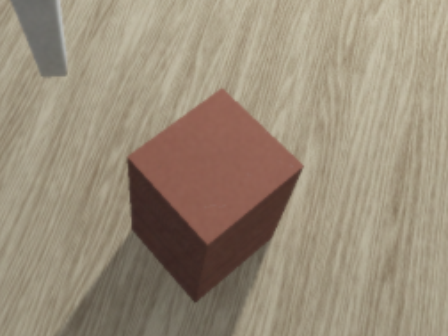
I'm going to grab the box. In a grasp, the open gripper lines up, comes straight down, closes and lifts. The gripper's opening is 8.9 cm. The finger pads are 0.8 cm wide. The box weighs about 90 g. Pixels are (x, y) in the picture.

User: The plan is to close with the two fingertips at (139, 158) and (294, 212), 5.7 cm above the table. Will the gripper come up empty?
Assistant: No.
